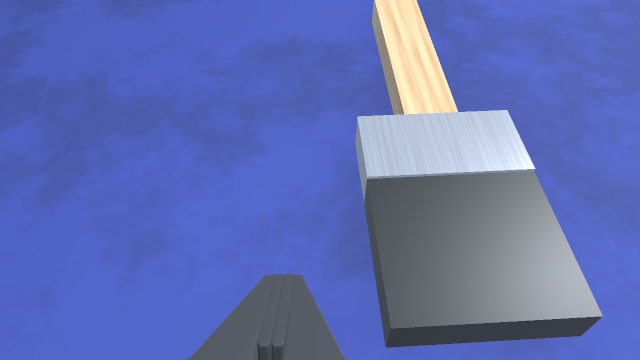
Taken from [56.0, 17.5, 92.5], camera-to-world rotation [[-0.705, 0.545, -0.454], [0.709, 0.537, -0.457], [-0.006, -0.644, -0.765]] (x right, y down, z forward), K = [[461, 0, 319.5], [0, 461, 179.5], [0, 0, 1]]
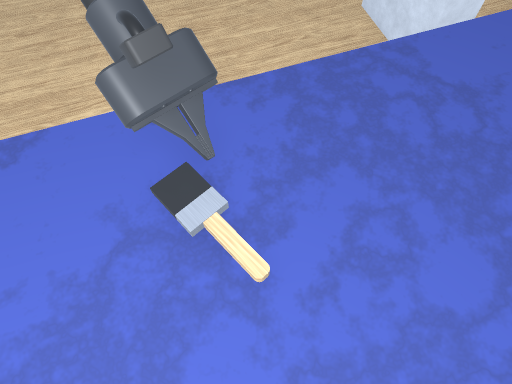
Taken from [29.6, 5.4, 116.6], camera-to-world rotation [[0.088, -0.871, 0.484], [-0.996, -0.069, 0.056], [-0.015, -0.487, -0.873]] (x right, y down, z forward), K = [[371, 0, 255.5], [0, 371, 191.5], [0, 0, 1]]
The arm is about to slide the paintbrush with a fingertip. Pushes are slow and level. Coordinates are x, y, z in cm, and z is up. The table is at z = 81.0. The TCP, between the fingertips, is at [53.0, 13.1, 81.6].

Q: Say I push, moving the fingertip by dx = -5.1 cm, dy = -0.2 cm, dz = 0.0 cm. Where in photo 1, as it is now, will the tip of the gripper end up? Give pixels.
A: [403, 182]

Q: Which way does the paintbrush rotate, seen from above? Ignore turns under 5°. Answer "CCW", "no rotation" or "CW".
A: CCW

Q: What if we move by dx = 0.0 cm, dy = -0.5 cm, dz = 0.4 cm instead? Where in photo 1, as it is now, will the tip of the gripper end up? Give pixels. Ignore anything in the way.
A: [268, 275]
